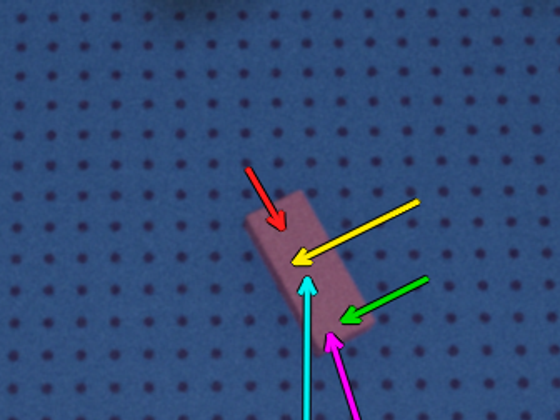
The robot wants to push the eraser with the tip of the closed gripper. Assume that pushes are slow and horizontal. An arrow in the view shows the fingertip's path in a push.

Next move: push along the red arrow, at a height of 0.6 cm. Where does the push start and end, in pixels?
From [248, 169] to [282, 227]

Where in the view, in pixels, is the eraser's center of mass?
[308, 273]

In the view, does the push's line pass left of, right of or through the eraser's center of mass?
Through it

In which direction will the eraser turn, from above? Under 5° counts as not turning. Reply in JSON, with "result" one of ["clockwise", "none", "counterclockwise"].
{"result": "none"}
